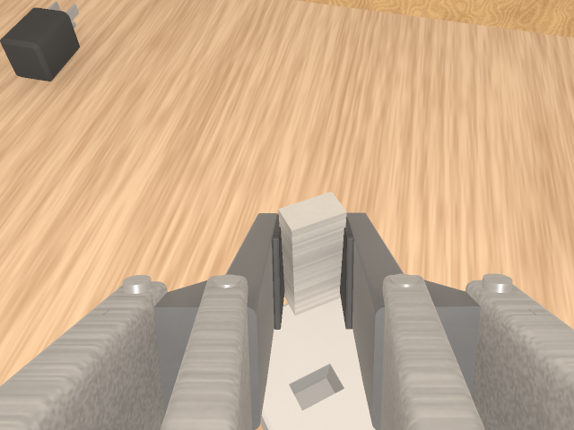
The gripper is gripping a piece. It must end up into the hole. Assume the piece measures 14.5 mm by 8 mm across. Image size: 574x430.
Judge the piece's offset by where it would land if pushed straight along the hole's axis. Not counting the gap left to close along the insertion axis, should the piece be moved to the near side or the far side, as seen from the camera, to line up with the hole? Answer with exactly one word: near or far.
near
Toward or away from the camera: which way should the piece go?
Toward the camera
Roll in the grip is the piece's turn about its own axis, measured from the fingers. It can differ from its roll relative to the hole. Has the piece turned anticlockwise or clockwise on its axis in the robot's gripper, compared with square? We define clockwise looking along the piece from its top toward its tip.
Anticlockwise
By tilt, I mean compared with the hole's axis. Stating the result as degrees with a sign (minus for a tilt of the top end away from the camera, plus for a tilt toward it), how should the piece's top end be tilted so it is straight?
+6°
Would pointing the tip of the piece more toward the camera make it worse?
Yes
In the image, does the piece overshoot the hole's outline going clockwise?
Yes.
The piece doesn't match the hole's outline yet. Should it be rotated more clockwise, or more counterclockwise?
It should be rotated more counterclockwise.
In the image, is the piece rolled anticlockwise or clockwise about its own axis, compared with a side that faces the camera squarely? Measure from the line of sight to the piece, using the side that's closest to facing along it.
Anticlockwise
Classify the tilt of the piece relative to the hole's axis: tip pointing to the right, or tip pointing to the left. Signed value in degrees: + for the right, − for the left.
4
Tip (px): [312, 296]
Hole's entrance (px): [316, 386]
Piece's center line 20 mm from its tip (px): [312, 252]
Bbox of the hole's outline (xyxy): [288, 363, 344, 410]
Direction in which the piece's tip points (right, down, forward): [0.03, 0.70, 0.71]
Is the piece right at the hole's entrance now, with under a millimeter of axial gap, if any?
No
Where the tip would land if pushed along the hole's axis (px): [305, 353]
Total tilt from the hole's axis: 7°
